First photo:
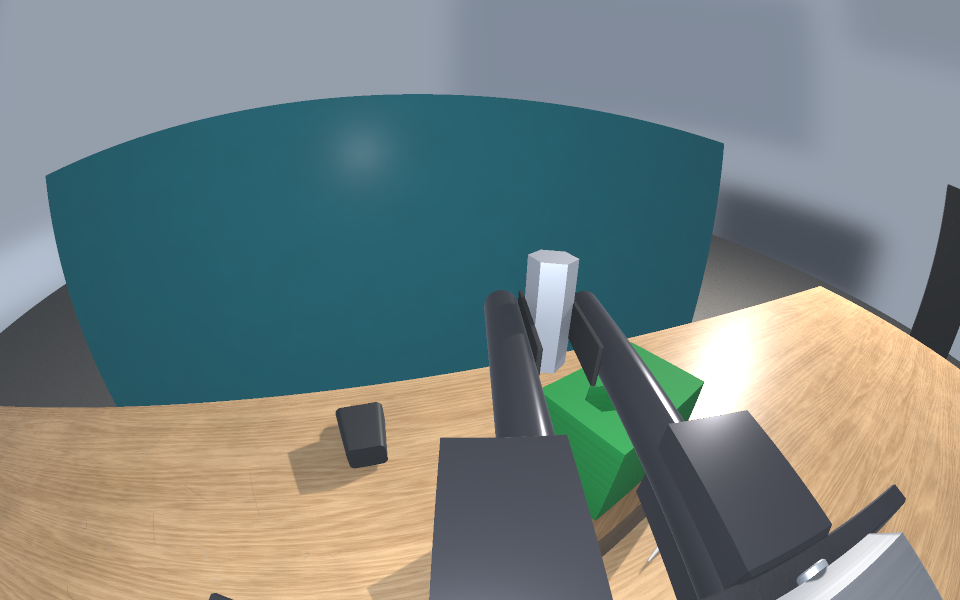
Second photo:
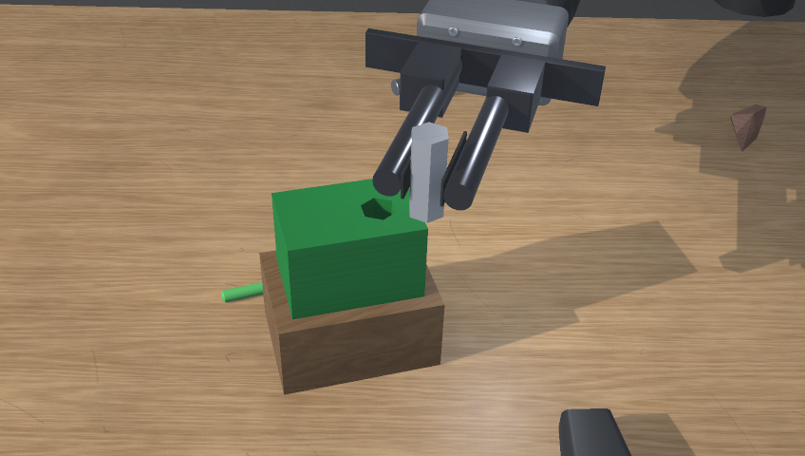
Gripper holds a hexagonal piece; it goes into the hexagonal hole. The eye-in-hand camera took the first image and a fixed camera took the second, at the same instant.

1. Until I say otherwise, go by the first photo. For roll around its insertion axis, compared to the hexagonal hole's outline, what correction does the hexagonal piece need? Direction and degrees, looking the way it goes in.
Counterclockwise 13°

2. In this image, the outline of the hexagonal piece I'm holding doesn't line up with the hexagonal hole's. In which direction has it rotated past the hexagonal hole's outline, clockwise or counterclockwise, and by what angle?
Clockwise, 13°.

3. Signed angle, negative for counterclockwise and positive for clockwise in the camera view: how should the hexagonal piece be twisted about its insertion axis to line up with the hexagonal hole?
-13°

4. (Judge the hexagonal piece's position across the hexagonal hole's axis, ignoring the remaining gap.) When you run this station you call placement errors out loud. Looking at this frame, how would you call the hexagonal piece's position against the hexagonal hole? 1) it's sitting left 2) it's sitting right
1
